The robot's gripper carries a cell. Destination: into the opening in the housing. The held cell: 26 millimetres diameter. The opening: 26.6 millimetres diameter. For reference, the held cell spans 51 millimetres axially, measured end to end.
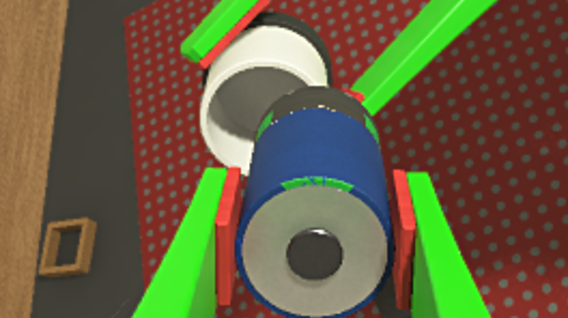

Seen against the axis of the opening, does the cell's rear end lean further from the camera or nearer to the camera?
nearer
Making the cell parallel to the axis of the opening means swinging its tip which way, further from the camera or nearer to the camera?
nearer
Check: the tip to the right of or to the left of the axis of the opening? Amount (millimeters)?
12 mm right
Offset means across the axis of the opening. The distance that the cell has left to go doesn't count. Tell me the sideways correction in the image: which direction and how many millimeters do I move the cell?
Left, 12 mm
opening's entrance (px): [264, 120]
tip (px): [317, 144]
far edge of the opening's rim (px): [264, 173]
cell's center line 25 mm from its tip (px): [316, 191]
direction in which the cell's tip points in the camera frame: [0.01, -0.32, 0.95]
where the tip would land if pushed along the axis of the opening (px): [315, 107]
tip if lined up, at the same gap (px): [261, 158]
